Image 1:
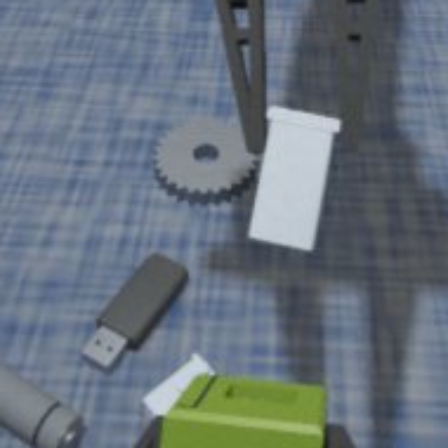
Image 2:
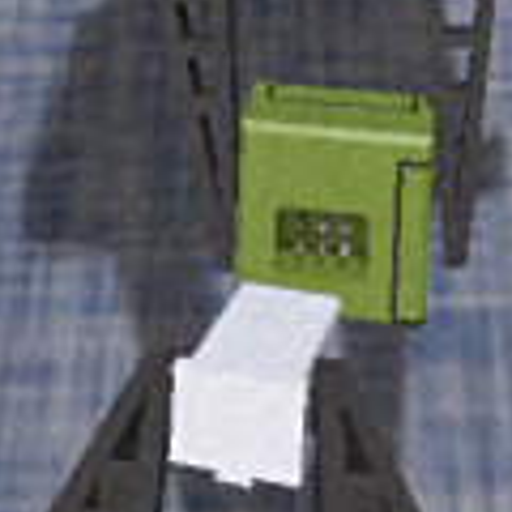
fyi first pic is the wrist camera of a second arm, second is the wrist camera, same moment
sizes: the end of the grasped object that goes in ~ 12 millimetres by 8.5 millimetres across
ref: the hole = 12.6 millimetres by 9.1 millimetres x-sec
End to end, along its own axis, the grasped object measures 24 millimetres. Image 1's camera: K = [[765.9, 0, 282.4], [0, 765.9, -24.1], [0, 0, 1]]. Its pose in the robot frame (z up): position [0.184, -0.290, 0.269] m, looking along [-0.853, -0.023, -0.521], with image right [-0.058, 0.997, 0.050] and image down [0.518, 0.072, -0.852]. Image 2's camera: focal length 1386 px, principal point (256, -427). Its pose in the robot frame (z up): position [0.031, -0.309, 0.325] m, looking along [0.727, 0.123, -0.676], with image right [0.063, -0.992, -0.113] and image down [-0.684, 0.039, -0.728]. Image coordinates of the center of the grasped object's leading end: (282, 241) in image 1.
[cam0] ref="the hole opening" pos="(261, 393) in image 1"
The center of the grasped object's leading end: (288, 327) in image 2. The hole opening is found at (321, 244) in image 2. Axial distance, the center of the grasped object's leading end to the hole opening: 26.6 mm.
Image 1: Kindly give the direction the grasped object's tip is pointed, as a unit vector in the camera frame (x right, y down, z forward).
[-0.19, 0.97, -0.14]

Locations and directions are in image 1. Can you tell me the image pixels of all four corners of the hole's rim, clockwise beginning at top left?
(231, 383), (298, 390), (294, 405), (223, 397)

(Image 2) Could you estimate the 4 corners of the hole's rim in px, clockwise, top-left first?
(276, 205), (370, 215), (367, 283), (273, 273)

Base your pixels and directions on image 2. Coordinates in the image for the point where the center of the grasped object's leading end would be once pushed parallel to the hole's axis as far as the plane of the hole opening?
(308, 225)

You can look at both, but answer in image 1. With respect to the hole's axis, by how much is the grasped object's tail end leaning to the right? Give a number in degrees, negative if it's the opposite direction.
+7

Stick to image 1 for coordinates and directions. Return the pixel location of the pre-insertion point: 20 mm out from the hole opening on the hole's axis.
(270, 276)

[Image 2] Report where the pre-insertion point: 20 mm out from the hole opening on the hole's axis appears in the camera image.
(308, 320)

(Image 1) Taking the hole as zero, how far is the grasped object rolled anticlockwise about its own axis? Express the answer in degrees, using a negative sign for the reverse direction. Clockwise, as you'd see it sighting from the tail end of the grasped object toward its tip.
0

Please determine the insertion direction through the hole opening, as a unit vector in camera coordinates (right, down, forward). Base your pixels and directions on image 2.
[0.12, 0.02, 0.99]

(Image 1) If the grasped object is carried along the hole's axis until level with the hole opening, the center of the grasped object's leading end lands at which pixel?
(270, 398)

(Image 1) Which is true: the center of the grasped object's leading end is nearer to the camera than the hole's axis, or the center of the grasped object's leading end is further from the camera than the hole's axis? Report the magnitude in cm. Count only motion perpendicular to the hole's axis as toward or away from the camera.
nearer, 0.3 cm

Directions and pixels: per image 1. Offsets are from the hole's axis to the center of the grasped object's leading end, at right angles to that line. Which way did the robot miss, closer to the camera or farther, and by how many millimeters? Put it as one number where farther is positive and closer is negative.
-3 mm

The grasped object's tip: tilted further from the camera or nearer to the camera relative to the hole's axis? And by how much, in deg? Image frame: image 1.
further, 6°

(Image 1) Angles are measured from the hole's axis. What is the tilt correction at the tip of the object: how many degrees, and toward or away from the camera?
6° toward the camera

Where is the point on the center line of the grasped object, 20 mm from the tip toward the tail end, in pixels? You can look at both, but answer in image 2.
(245, 407)
